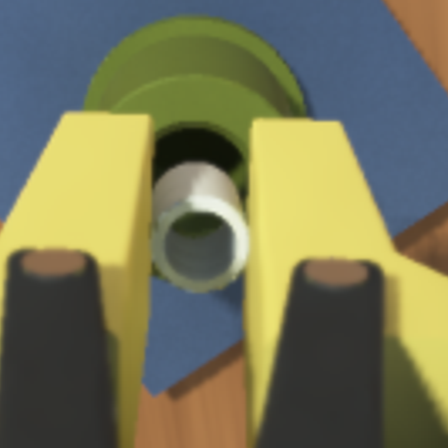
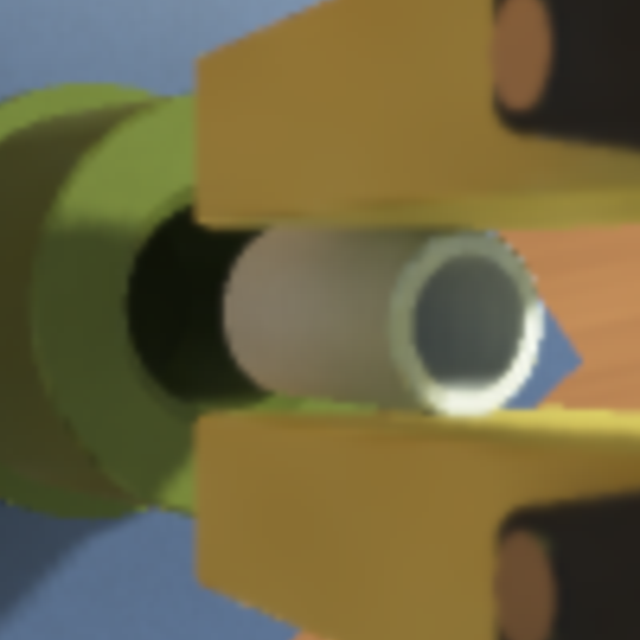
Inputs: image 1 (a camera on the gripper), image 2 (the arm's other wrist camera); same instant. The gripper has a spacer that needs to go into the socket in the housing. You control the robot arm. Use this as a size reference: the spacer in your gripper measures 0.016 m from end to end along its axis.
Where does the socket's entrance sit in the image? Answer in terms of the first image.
x=193, y=183
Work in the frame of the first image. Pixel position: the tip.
x=194, y=206
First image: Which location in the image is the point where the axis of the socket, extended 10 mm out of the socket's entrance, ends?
x=193, y=213
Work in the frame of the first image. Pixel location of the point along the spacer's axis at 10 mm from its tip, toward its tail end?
x=198, y=229
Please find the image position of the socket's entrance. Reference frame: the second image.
x=232, y=304
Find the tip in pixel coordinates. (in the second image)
x=297, y=309
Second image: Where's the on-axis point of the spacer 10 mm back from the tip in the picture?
x=398, y=318
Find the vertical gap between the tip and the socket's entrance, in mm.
8.3
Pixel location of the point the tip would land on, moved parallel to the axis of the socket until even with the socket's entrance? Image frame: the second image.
x=235, y=307
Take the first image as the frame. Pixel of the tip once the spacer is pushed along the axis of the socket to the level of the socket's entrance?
x=195, y=182
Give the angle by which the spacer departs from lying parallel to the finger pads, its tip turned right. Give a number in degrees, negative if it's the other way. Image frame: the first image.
-3
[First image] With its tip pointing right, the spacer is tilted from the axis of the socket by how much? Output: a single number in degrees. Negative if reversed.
-2
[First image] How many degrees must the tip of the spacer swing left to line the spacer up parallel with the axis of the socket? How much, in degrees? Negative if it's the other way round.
-2
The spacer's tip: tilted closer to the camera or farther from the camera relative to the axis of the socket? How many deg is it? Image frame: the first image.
6° farther
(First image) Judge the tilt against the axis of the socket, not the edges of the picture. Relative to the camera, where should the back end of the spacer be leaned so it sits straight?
Away from the camera
